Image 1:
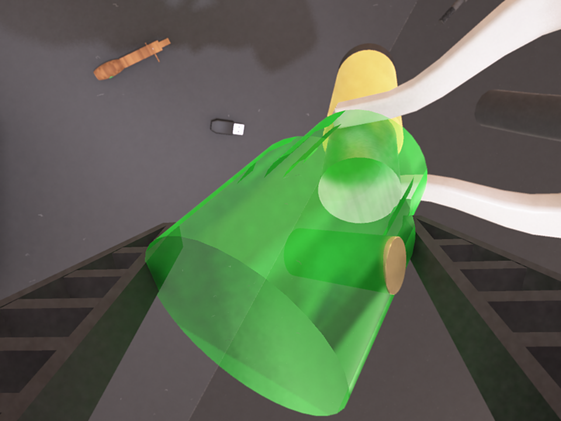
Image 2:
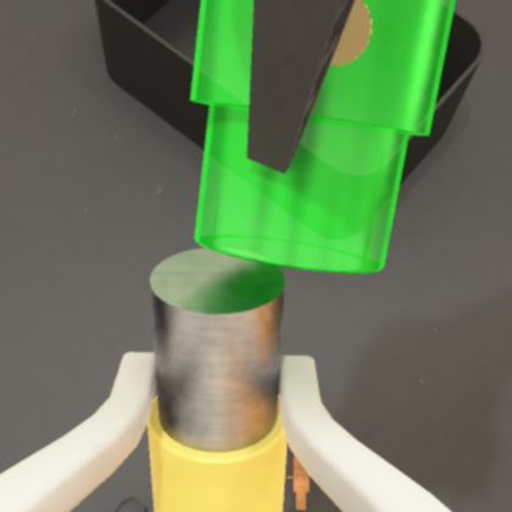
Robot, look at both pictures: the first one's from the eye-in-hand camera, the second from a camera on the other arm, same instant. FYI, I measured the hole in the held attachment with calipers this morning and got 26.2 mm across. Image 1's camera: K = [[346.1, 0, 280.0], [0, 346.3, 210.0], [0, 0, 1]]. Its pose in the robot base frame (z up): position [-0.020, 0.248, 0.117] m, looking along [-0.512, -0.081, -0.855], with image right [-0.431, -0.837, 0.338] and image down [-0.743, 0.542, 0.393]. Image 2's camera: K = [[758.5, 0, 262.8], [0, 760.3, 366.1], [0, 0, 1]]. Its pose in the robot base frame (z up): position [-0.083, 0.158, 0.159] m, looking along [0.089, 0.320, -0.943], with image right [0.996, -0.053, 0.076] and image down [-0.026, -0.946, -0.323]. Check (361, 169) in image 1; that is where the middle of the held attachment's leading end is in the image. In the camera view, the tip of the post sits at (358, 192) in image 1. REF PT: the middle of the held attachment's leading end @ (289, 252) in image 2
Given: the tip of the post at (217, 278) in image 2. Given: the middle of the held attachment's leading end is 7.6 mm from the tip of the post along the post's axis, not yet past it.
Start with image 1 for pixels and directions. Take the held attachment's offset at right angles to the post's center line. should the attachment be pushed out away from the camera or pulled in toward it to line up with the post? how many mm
pushed out away from the camera, 12.9 mm

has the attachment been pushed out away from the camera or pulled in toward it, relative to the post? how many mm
pulled in toward the camera, 12.9 mm

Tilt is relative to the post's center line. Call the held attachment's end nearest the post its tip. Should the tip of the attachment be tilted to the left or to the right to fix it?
The tip should be tilted to the left.

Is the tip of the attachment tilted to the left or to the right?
The tip is tilted to the right.
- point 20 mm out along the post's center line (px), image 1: (355, 239)
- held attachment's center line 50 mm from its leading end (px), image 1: (247, 316)
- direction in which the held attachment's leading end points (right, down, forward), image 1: [0.53, -0.56, 0.64]
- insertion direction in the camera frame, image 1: [0.21, -0.63, 0.75]
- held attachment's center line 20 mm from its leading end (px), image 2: (307, 130)
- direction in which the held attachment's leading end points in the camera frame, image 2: [-0.14, 0.95, 0.29]
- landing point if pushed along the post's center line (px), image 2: (286, 291)
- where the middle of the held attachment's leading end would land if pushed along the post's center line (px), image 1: (362, 154)
